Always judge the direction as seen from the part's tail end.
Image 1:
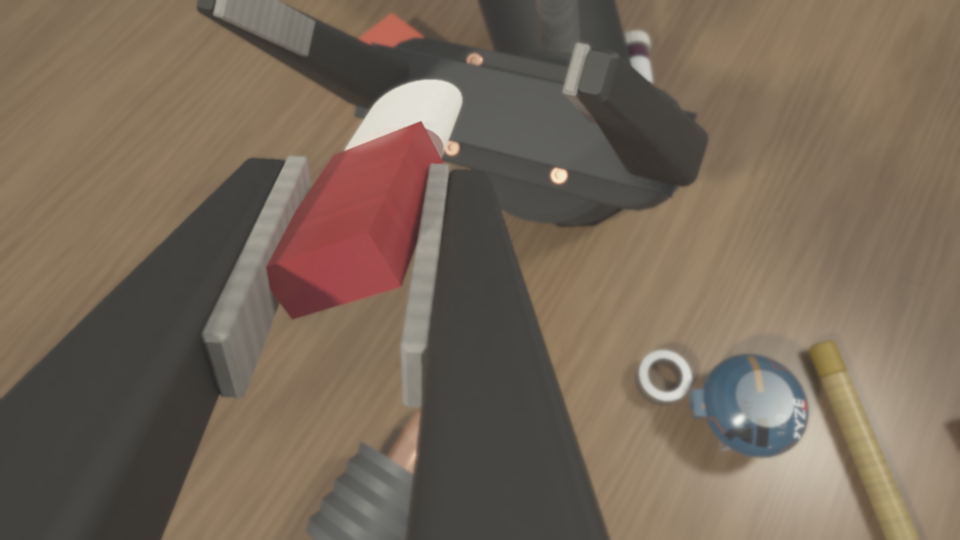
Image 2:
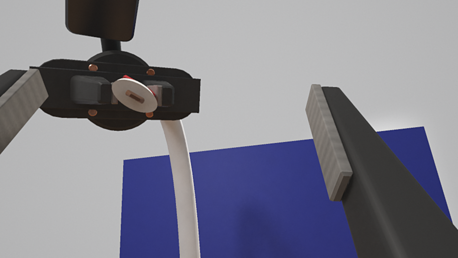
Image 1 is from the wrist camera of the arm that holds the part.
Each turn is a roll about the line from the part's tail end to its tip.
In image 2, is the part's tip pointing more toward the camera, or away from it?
Toward

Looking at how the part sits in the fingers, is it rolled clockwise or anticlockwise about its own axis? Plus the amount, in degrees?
Anticlockwise, 27°

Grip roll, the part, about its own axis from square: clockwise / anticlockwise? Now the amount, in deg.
Anticlockwise, 27°
